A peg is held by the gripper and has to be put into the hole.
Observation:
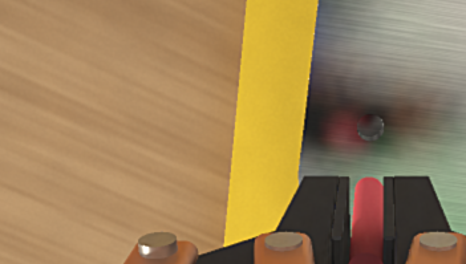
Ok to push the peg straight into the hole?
Not yet. Tilt the peg's tail end 4° right and 6° toward the top of the picture, pivoting on its tip. Move the peg 0.002 m right and 0.008 m toward the top of the picture. Then guide it straight in.
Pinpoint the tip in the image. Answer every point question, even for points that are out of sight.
(369, 190)
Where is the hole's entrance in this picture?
(370, 127)
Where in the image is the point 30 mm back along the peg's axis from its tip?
(366, 258)
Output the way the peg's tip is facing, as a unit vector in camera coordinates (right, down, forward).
[0.00, -0.40, 0.92]
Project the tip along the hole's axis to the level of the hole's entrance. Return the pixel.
(363, 163)
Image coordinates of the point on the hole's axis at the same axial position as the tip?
(377, 150)
